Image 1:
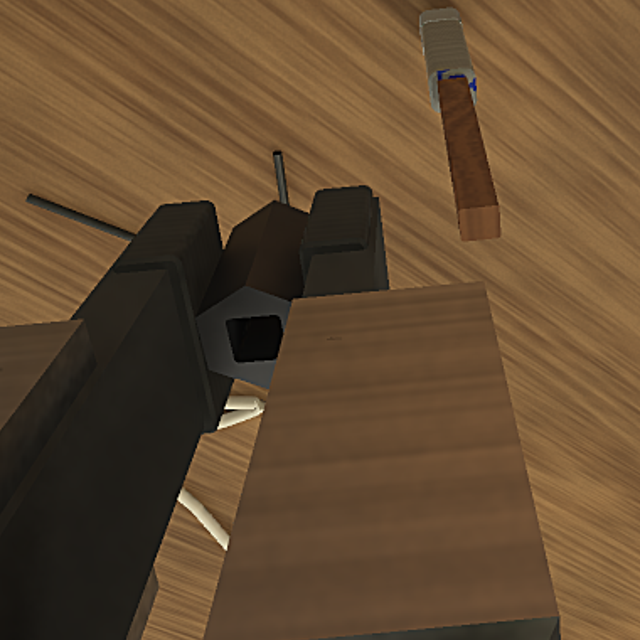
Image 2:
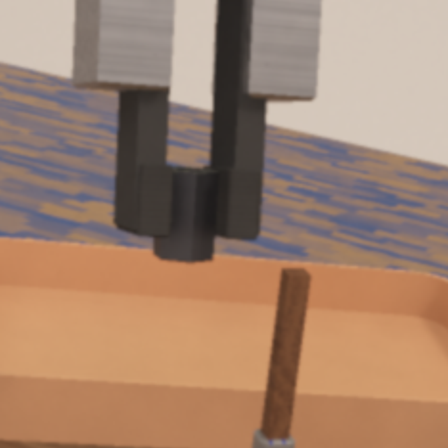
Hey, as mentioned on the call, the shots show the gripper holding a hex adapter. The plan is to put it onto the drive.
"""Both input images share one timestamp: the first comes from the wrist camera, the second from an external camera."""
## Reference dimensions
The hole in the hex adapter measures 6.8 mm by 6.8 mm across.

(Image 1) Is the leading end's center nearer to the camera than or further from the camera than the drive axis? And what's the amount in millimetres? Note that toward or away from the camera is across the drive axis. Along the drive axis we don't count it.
further, 1.6 mm

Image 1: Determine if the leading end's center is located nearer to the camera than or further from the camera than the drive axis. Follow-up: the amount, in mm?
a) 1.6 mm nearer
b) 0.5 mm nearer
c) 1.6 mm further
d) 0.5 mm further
c

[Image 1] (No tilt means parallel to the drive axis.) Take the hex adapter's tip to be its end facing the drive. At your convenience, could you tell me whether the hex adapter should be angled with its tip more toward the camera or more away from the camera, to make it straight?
Toward

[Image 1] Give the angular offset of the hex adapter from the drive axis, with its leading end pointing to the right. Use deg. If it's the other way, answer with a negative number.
1

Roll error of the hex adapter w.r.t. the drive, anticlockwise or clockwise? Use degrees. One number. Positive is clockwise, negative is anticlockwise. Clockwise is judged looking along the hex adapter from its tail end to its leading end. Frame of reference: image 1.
1
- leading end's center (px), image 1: (283, 245)
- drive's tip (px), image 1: (480, 223)
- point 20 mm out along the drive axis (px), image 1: (498, 314)
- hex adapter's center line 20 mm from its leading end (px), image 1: (260, 327)
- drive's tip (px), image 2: (296, 271)
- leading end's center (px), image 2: (182, 258)
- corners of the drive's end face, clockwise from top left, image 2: (281, 267), (303, 268), (312, 275), (289, 275)
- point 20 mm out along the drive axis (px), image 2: (306, 197)
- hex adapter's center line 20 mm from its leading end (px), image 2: (187, 179)
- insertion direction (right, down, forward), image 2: [-0.14, 0.95, 0.28]
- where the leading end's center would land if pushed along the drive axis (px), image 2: (181, 266)
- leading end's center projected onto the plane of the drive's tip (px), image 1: (285, 235)

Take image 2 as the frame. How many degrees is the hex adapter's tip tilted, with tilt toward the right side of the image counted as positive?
3°

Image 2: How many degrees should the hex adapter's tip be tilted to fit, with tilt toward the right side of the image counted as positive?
-3°
